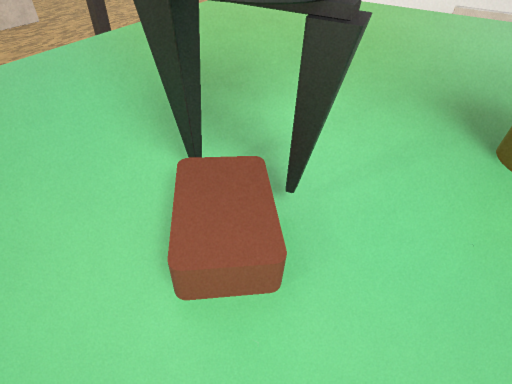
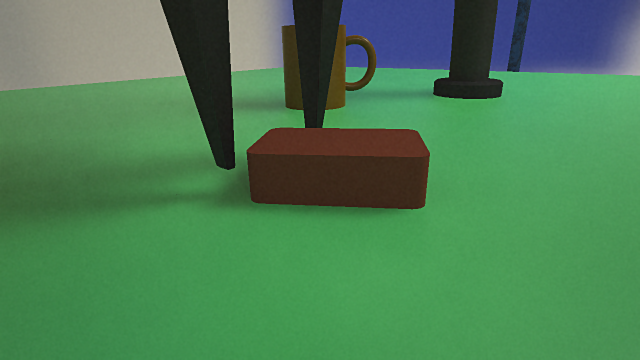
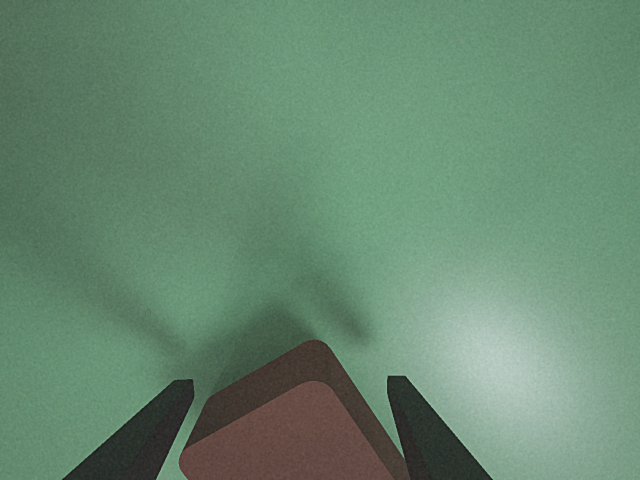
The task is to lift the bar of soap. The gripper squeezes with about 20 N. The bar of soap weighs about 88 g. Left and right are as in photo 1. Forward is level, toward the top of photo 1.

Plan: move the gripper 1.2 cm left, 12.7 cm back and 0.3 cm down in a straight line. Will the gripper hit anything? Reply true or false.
true
